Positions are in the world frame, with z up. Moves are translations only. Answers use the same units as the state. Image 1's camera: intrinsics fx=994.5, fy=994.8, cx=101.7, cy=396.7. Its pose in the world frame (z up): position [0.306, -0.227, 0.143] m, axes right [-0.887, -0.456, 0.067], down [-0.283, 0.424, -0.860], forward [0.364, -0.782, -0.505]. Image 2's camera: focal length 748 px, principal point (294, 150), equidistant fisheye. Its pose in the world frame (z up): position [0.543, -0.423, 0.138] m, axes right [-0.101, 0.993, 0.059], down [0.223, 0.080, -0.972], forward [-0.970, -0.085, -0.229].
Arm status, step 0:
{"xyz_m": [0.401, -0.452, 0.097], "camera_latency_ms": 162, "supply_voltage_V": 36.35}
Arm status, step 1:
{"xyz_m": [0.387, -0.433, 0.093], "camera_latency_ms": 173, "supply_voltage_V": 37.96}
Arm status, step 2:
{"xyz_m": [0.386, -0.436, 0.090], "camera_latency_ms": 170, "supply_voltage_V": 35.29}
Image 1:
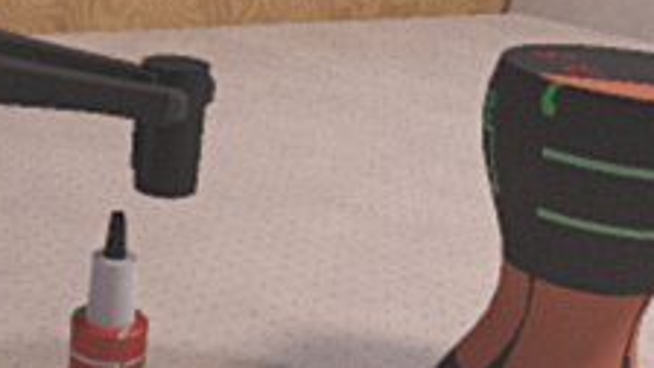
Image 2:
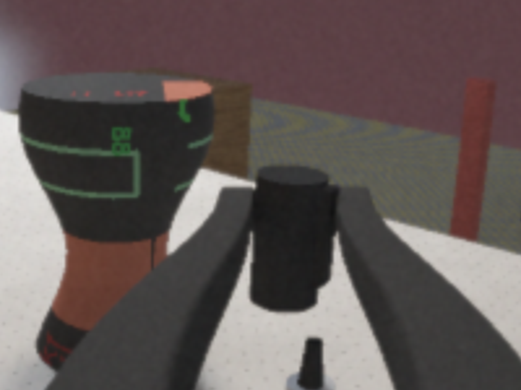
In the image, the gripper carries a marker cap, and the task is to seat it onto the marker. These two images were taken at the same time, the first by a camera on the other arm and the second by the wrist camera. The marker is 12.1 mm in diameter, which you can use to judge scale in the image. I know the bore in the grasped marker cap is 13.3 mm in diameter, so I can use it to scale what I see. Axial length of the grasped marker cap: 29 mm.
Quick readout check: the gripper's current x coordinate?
0.386 m
